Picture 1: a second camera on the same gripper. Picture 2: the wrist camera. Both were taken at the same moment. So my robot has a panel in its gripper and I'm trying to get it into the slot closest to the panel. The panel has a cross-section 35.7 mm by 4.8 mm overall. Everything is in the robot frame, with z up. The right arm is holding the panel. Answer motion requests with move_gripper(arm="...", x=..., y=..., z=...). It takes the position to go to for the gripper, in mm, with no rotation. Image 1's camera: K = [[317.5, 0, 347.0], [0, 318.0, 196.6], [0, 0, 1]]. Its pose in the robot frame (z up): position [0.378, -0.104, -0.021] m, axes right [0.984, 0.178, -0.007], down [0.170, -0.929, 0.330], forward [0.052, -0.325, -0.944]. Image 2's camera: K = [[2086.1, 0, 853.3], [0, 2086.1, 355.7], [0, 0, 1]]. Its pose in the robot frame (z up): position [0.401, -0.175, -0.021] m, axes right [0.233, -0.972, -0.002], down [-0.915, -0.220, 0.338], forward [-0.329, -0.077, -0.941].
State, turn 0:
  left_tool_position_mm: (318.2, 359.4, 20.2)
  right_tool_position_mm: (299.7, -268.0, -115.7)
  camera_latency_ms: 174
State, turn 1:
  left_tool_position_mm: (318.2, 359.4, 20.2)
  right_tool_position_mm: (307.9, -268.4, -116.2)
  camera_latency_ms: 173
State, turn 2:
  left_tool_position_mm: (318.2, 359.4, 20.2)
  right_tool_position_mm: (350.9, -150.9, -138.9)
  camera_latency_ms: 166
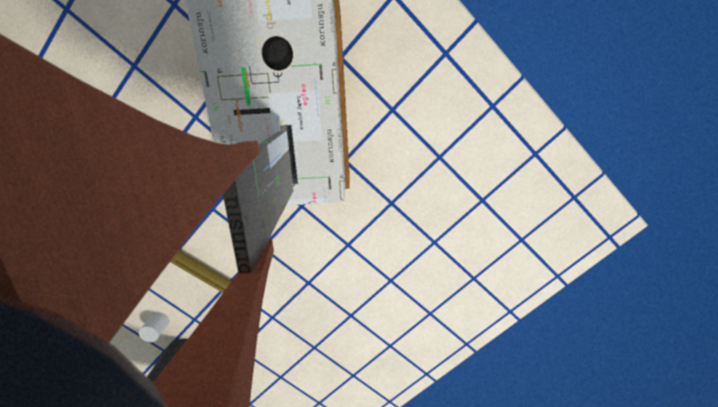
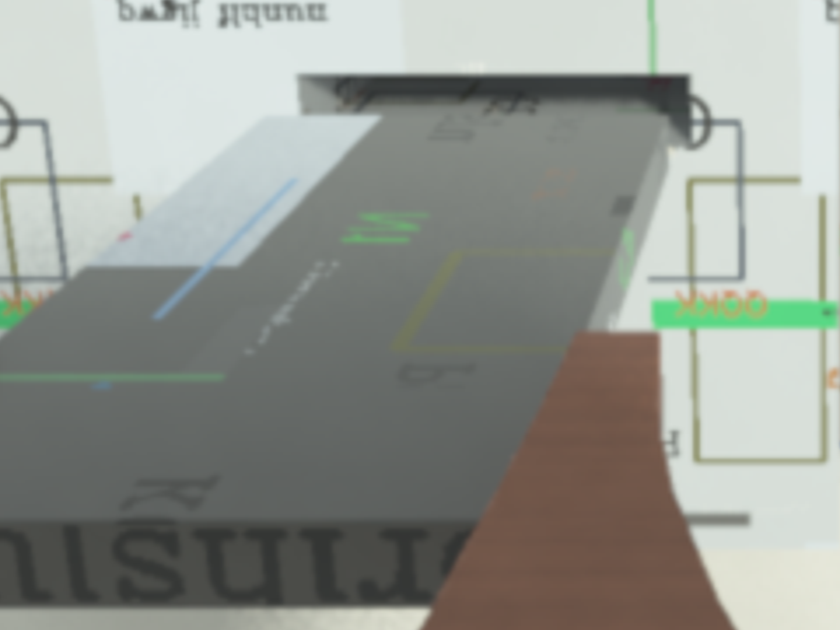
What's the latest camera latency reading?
166 ms

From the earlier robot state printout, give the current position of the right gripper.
(350.9, -150.9, -138.9)
